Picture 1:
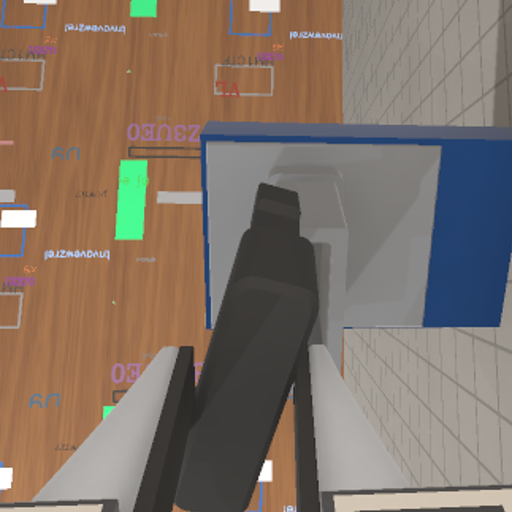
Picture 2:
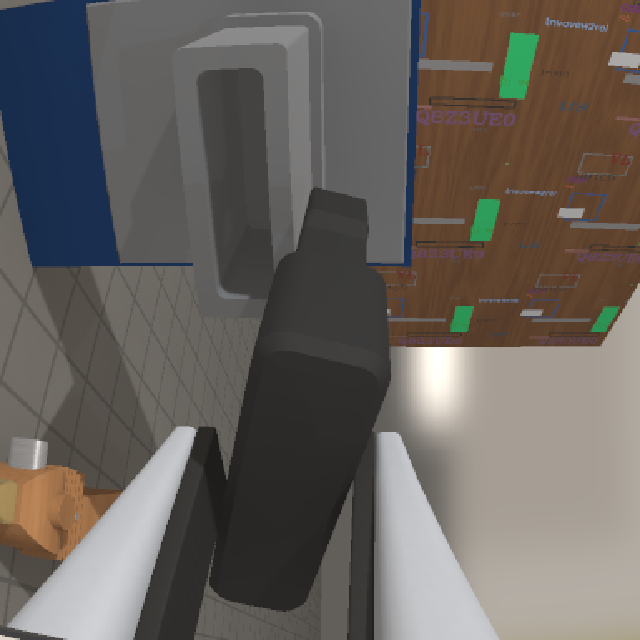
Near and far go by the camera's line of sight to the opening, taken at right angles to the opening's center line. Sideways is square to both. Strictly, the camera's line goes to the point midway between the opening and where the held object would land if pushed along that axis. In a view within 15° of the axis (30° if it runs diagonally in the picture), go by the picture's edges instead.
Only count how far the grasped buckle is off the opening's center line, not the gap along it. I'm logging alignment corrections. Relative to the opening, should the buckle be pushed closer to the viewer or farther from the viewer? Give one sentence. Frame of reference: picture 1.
It should be pushed farther from the viewer.

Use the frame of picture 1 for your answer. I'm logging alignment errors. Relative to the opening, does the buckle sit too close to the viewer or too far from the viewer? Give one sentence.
It sits too close to the viewer.

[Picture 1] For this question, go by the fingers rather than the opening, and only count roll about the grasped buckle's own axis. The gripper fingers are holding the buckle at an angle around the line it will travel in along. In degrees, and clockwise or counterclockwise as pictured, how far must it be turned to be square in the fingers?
15.6 degrees, counterclockwise

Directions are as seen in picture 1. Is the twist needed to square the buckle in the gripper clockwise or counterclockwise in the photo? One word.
counterclockwise

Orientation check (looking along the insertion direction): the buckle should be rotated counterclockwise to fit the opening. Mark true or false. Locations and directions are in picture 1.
True

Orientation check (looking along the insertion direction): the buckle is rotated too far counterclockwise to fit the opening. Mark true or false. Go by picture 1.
False

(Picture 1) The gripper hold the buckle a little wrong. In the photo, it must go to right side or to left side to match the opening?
Right side
